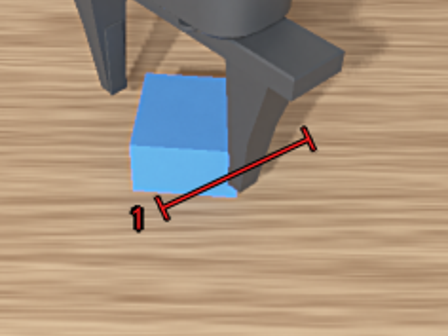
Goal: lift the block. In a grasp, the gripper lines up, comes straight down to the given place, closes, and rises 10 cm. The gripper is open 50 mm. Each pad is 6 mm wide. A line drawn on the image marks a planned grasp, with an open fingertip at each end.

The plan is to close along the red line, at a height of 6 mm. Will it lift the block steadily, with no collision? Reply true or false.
false
